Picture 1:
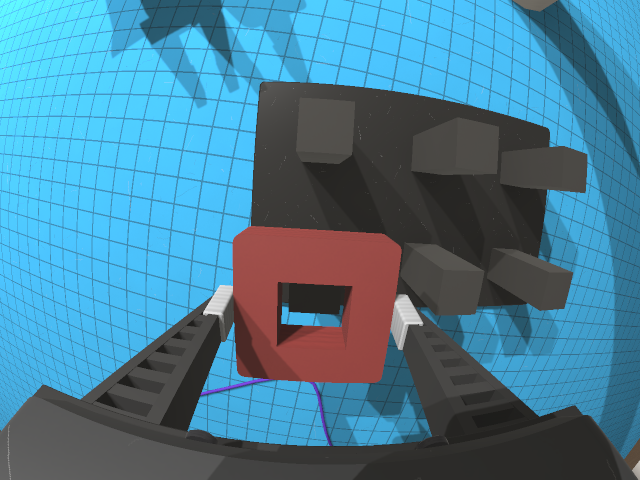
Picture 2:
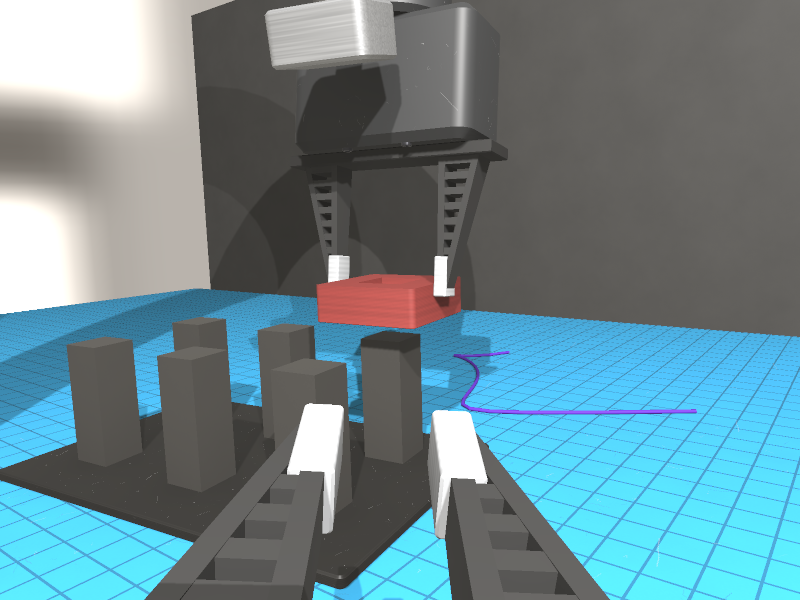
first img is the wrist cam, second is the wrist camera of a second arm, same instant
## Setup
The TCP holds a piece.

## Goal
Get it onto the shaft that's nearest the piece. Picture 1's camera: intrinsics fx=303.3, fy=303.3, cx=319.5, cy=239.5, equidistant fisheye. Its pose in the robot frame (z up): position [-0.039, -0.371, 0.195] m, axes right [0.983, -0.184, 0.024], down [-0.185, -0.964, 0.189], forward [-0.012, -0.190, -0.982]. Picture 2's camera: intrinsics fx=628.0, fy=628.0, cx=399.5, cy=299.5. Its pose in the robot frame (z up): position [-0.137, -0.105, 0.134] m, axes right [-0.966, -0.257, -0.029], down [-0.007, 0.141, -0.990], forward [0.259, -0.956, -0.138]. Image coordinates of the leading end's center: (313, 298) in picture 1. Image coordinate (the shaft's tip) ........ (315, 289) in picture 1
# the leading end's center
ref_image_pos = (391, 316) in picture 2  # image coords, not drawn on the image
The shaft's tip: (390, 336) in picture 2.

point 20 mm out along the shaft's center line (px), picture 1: (315, 307)
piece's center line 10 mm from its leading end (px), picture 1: (313, 308)
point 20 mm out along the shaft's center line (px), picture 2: (389, 298)
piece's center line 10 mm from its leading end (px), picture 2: (391, 297)
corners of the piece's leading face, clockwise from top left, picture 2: (315, 322), (373, 306), (462, 311), (413, 329)
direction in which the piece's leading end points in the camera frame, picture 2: [0.03, 0.99, 0.14]
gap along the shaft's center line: 11 mm
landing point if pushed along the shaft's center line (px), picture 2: (392, 336)
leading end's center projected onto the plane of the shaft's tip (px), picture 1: (313, 289)
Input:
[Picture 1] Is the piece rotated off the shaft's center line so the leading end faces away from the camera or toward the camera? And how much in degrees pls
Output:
0°
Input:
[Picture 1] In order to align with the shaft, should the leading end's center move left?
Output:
no
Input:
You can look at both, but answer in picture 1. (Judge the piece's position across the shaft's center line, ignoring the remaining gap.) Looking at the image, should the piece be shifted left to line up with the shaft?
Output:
No
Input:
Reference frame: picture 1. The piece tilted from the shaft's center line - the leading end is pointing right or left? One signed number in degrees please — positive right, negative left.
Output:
0
